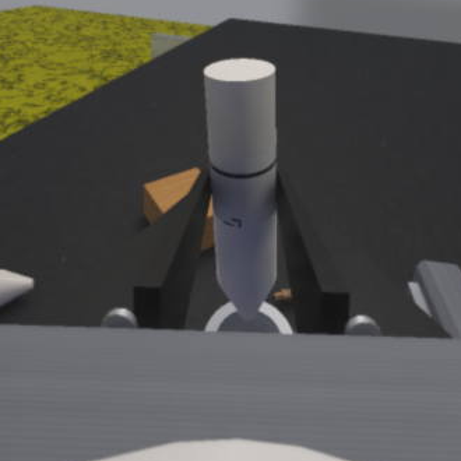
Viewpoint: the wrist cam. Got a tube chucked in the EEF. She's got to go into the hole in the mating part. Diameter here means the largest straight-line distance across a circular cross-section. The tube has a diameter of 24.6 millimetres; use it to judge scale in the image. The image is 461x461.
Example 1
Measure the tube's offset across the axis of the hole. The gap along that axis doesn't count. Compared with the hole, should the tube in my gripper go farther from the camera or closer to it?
It should go closer to the camera.
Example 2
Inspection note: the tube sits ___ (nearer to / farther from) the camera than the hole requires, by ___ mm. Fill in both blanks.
Farther from, 11 mm
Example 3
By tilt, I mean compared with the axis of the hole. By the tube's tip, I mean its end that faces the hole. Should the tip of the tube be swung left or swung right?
It should be swung left.
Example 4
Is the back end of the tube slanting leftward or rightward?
It slants leftward.
